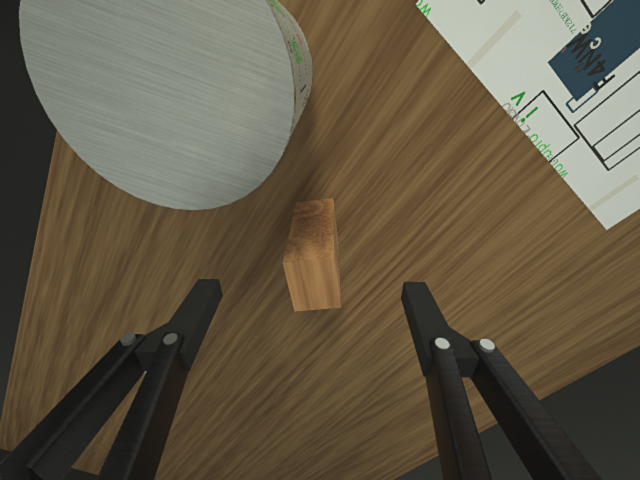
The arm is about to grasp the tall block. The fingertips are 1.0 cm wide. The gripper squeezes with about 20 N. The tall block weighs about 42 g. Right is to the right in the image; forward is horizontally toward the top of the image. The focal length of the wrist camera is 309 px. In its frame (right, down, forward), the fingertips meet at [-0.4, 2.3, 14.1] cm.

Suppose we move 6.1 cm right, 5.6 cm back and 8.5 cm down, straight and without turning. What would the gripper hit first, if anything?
The tall block

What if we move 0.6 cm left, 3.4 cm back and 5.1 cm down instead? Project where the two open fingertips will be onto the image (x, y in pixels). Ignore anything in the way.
[243, 277] and [369, 278]

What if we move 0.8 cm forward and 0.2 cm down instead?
[219, 271] and [403, 273]
